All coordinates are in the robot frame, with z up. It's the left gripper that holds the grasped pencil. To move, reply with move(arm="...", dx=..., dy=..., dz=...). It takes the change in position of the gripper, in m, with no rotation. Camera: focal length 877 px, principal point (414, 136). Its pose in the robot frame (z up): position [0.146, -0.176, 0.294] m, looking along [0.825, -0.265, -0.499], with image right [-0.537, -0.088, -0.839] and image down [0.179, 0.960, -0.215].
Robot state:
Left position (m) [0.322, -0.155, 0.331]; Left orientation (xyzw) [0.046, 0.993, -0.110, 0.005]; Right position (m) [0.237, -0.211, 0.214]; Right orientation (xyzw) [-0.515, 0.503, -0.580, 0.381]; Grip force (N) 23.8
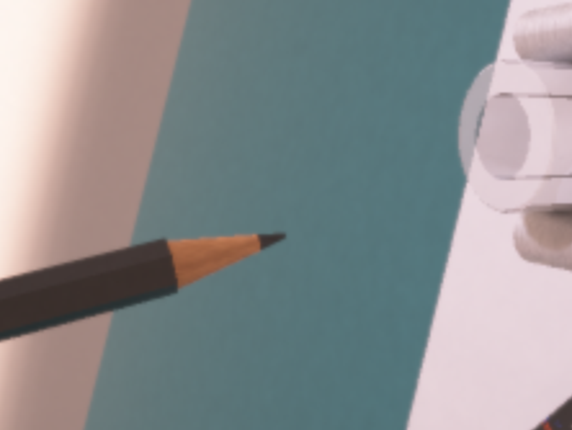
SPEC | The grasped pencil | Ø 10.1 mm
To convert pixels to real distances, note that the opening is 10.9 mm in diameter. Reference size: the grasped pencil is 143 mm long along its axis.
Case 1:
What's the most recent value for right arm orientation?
[-0.515, 0.503, -0.580, 0.381]

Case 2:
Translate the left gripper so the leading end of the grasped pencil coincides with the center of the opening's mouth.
move(arm="left", dx=-0.064, dy=-0.007, dz=0.001)
